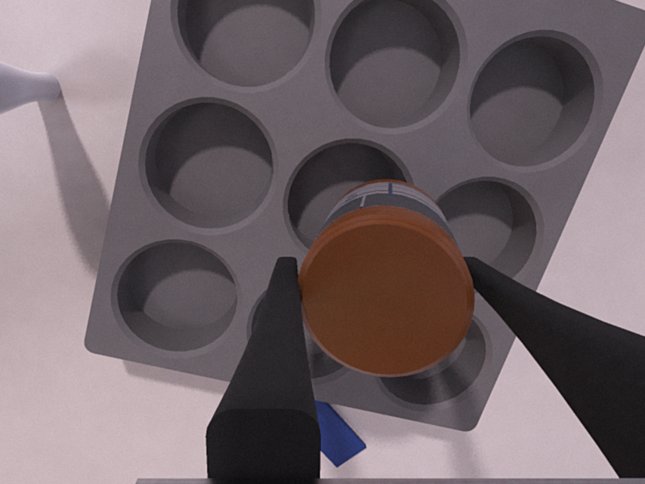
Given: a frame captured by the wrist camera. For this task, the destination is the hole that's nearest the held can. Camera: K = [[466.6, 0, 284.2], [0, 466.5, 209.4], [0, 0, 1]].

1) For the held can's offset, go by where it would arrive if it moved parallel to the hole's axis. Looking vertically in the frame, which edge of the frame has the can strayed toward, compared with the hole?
The bottom edge
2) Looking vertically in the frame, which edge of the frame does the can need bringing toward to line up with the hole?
The top edge
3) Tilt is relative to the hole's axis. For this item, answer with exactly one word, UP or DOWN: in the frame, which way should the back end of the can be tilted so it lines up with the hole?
DOWN
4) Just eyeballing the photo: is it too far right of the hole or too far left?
It's too far right.
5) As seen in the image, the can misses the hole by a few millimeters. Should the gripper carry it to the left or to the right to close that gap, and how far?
To the left, 11.5 mm
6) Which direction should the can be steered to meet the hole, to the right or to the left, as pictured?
It should be steered to the left.
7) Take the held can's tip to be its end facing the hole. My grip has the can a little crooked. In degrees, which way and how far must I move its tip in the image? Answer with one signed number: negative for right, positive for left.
16°
